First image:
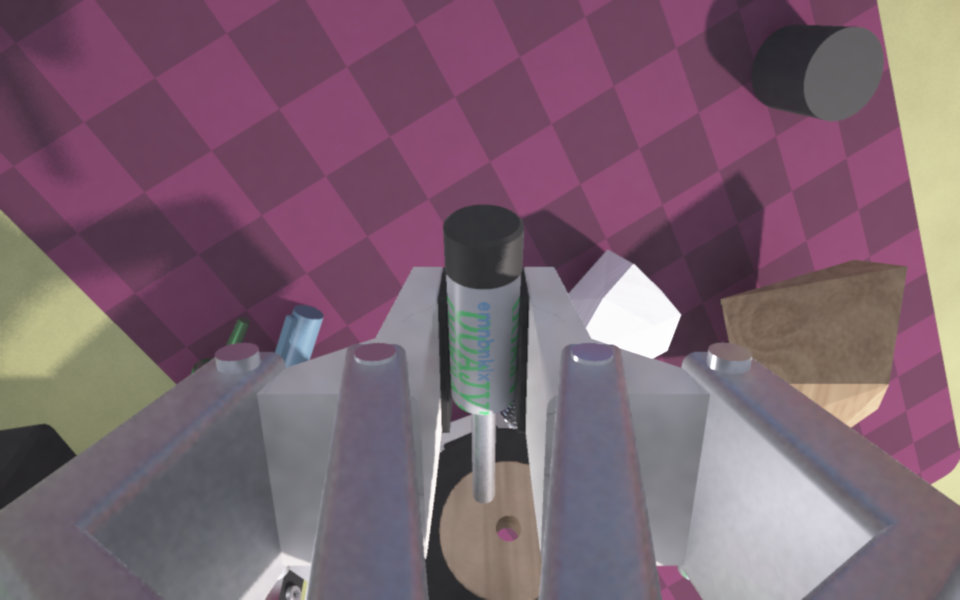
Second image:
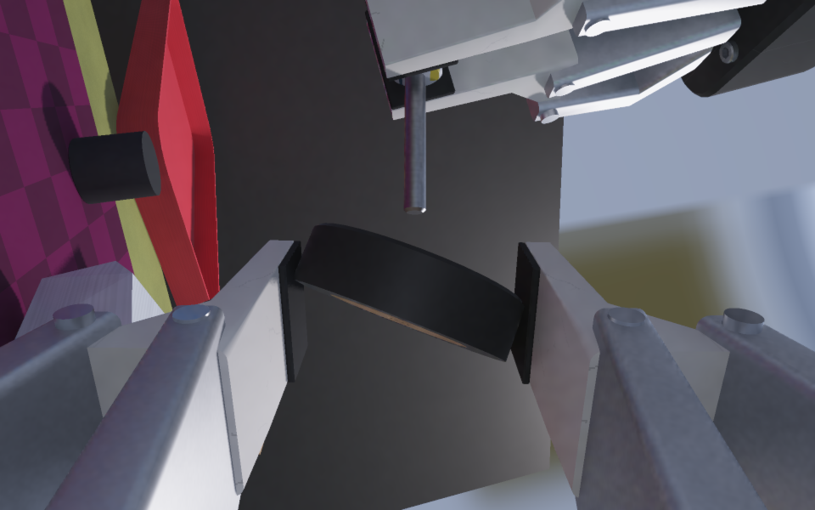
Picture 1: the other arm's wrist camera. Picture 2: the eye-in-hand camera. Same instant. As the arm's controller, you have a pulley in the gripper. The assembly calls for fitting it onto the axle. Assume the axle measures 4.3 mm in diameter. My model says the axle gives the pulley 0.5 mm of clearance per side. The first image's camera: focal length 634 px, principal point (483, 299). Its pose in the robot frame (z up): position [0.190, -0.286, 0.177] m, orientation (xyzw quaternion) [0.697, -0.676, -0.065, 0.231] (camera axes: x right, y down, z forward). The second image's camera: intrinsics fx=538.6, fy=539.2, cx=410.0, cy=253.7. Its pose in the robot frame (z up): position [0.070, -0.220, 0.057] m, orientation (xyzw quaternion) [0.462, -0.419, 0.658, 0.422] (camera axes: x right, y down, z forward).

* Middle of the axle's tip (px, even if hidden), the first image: (483, 496)
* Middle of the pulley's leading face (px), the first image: (508, 528)
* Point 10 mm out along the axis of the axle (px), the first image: (483, 525)
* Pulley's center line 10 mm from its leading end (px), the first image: (507, 538)
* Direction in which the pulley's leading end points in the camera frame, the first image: [0.00, -0.54, -0.84]
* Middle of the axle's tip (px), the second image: (414, 212)
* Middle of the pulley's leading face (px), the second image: (418, 266)
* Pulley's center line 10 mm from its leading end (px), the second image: (400, 313)
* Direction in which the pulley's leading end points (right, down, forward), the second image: [0.36, -0.92, 0.15]
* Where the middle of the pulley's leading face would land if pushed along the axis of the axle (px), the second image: (419, 218)
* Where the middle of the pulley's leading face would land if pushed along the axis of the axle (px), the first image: (509, 499)

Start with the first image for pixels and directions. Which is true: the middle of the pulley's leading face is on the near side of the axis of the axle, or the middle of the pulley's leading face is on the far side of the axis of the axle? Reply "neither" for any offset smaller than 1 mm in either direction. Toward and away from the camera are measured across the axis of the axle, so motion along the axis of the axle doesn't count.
neither

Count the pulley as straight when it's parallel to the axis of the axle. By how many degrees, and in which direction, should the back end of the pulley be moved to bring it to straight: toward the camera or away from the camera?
21°, toward the camera

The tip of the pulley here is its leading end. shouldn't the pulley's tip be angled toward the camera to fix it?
no

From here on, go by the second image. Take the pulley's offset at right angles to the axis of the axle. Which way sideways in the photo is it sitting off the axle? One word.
right

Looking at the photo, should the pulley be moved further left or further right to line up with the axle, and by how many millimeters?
Further left, 0.9 mm
